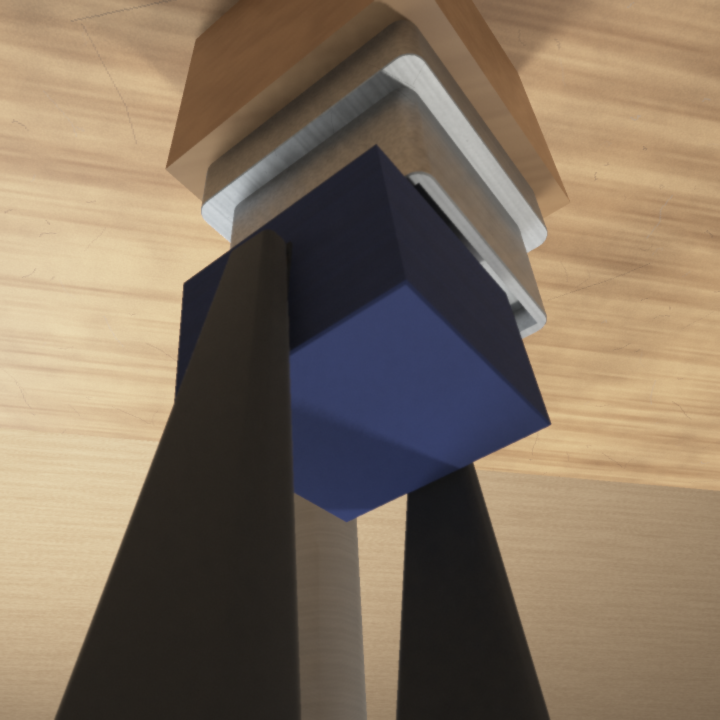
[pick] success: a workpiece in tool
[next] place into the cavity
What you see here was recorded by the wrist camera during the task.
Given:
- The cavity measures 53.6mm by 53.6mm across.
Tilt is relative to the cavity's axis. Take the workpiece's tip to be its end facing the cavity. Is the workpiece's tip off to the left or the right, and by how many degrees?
The left, 3.3°
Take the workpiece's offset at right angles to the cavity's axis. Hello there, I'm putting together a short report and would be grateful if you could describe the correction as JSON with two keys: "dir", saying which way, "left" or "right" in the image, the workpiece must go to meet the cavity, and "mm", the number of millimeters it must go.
{"dir": "right", "mm": 8.6}
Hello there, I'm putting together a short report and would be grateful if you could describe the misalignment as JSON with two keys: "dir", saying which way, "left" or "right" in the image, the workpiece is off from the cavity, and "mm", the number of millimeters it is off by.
{"dir": "left", "mm": 8.6}
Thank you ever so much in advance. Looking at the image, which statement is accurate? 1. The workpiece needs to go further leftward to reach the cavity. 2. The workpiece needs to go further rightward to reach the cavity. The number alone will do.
2
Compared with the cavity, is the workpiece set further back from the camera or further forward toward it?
Further forward
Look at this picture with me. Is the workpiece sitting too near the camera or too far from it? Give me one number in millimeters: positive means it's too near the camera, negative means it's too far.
+13.4 mm
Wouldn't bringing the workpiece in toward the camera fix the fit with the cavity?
No
